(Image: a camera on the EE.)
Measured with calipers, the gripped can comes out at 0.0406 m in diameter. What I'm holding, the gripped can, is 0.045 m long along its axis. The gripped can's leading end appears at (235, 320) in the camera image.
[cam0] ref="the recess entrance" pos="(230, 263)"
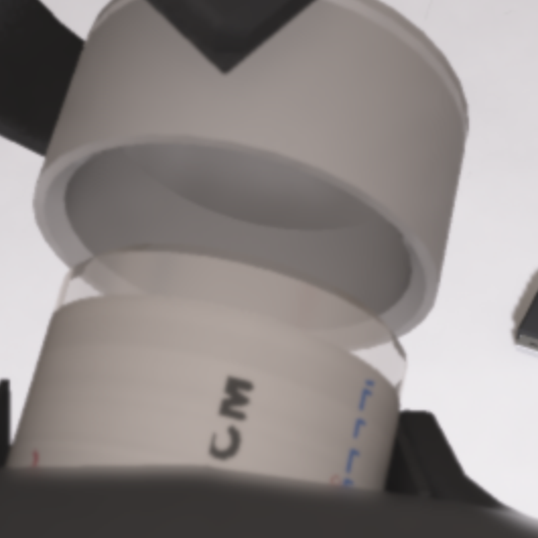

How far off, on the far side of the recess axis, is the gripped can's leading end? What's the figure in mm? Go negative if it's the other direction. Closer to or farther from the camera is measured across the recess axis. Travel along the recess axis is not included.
-4.6
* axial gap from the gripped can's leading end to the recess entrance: 9.3 mm
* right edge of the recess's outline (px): (401, 308)
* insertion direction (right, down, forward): [0.24, -0.92, 0.31]
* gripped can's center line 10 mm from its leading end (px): (215, 400)

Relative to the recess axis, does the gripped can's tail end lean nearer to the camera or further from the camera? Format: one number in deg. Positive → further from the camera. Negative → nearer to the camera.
+3

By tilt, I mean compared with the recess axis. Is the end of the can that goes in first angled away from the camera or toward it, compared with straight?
toward

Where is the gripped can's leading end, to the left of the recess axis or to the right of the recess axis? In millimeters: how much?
right, 2.3 mm
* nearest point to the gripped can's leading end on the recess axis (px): (212, 330)
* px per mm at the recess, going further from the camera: 3.8
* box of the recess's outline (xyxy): [59, 155, 408, 343]
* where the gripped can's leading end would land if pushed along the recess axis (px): (253, 250)
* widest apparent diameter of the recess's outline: 357 px
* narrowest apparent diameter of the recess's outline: 170 px
